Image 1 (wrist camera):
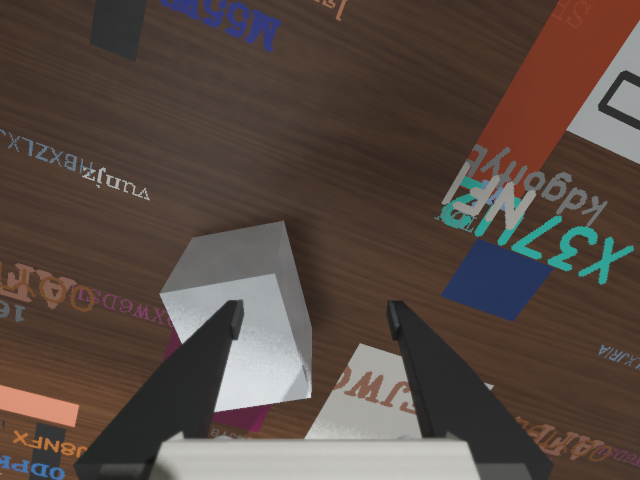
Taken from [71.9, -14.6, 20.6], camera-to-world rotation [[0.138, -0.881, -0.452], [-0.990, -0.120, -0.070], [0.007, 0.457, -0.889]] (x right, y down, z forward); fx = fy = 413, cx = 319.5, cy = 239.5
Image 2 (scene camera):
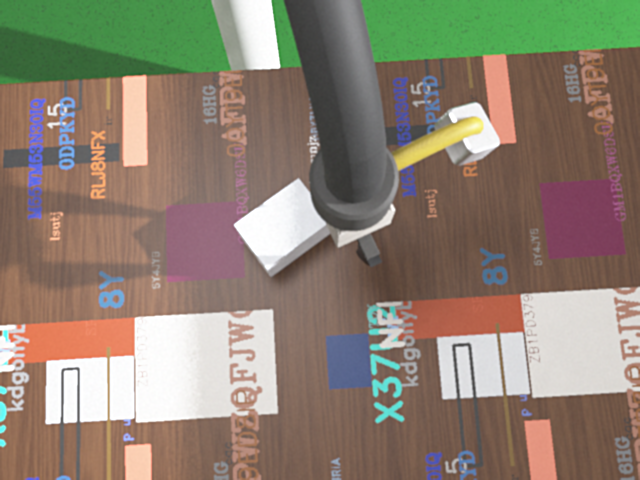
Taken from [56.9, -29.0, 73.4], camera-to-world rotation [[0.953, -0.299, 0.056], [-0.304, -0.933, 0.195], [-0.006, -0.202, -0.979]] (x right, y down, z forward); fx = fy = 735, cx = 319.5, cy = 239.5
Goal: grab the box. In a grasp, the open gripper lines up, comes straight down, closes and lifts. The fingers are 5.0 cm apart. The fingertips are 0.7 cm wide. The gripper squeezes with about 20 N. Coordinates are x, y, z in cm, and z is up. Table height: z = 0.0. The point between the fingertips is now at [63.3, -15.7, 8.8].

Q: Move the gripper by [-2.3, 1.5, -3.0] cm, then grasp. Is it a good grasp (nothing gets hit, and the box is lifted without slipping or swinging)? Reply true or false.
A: false

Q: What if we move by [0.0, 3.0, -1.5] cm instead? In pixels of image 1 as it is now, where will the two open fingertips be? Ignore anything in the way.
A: [170, 273] and [303, 274]

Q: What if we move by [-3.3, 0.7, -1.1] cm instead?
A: [225, 355] and [347, 355]

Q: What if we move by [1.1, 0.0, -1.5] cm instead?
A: [251, 259] and [386, 259]

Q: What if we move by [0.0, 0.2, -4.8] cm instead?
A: [257, 242] and [367, 243]
